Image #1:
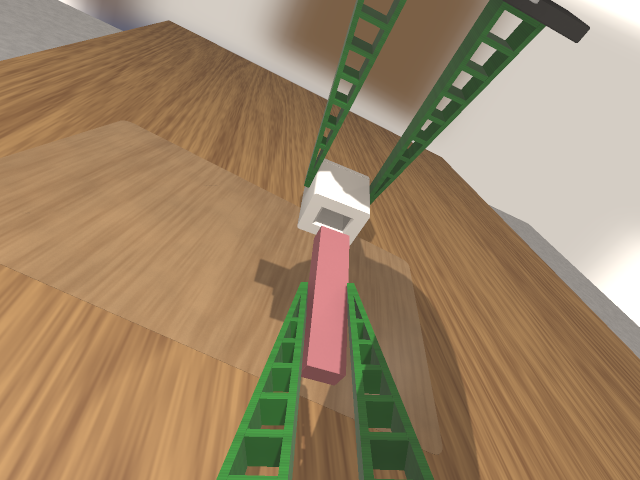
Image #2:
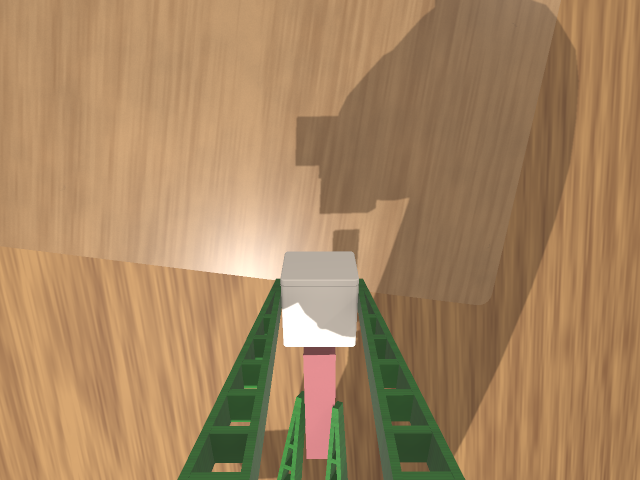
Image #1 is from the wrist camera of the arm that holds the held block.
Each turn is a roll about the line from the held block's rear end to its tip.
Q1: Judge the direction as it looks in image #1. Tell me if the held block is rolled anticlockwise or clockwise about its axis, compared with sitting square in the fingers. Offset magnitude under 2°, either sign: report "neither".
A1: clockwise
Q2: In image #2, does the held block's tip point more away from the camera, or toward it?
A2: toward
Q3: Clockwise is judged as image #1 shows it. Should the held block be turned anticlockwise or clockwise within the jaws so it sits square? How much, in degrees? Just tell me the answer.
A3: anticlockwise, 23°
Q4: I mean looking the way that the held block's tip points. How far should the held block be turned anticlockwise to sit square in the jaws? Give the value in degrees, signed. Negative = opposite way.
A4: 23
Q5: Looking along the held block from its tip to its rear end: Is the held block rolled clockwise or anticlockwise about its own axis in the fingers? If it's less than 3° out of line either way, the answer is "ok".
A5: anticlockwise
